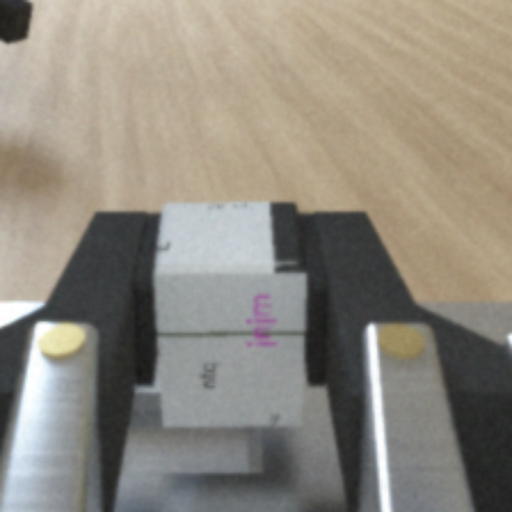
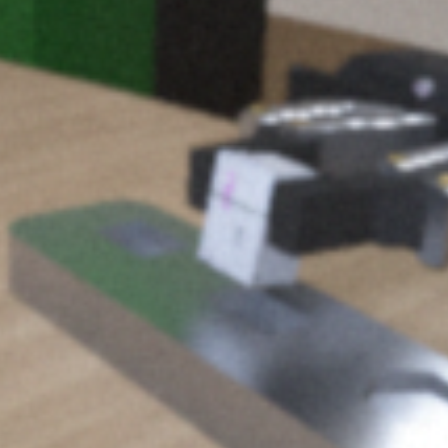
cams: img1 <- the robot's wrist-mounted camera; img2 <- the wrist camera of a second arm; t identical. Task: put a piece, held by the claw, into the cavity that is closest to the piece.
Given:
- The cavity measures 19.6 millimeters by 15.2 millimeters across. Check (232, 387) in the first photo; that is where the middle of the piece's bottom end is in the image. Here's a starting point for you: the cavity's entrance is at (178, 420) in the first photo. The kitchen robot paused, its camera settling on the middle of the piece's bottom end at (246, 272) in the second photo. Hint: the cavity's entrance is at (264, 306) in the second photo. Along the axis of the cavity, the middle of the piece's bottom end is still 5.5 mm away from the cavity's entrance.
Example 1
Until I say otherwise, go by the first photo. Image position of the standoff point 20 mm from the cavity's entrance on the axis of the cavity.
(175, 293)
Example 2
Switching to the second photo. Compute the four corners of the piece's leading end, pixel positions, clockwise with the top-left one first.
(203, 260), (242, 258), (289, 284), (249, 287)
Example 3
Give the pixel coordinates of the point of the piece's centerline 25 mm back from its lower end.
(268, 166)
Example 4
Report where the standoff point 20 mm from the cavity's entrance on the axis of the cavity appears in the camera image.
(273, 222)
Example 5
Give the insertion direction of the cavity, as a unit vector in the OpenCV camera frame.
[0.01, 0.87, 0.50]
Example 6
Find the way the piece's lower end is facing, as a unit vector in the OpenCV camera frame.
[-0.13, 0.89, 0.44]
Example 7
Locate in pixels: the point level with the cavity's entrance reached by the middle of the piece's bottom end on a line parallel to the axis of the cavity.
(243, 294)
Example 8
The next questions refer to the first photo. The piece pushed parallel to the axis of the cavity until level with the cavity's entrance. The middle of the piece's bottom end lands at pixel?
(232, 421)
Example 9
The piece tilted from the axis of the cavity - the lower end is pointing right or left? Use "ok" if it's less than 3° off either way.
ok
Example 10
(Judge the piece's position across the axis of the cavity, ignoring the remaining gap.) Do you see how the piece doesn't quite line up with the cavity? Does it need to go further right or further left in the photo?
It needs to go further left.
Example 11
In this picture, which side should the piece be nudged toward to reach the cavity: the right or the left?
It should be nudged toward the left.
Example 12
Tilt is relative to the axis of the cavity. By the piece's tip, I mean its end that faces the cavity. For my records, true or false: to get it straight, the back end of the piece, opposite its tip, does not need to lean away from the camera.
False
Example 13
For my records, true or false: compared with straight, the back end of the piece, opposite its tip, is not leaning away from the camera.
True
